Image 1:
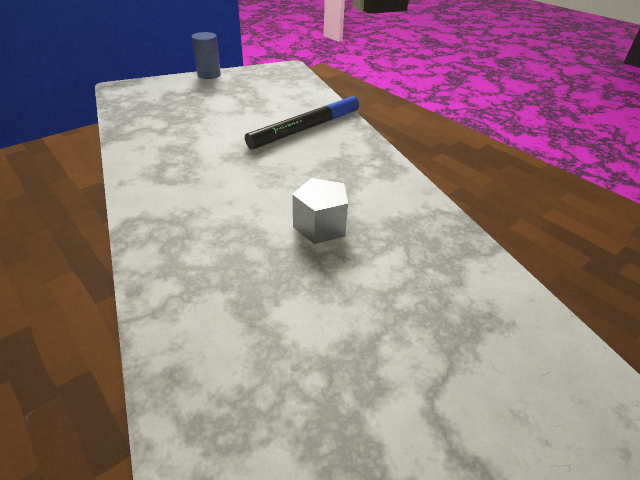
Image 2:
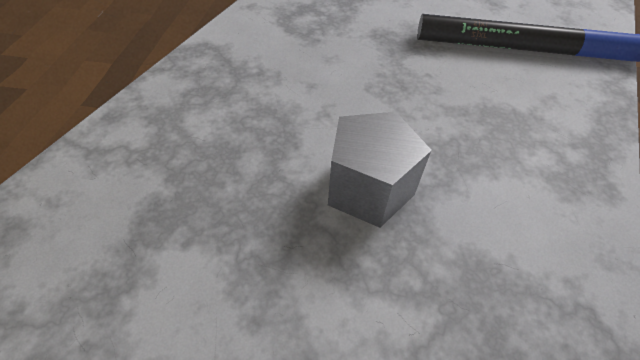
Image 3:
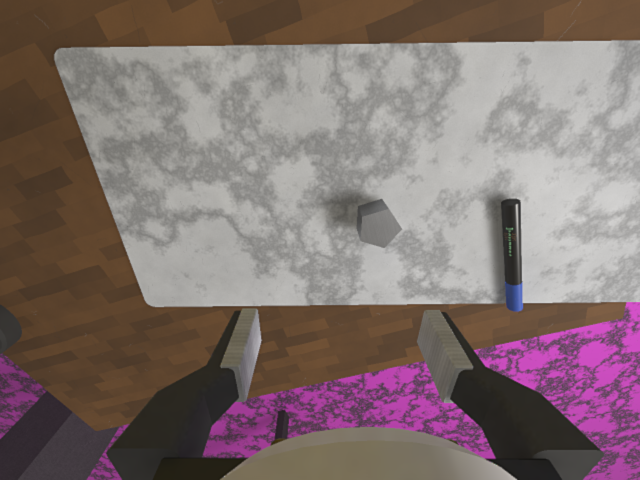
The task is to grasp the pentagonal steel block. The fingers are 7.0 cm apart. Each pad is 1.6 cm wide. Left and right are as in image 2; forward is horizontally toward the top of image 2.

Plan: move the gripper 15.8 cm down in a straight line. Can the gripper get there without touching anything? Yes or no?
No
